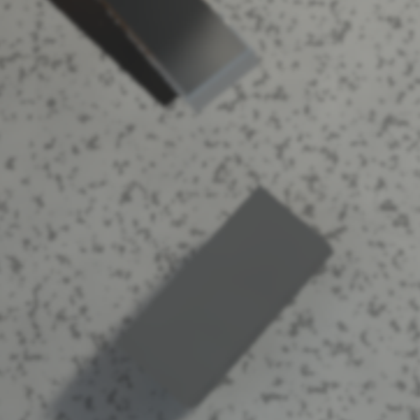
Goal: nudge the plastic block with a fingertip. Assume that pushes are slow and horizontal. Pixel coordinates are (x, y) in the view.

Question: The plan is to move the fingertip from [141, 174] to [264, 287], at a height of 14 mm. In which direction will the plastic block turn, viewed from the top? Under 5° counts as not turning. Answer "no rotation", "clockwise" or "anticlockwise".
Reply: clockwise
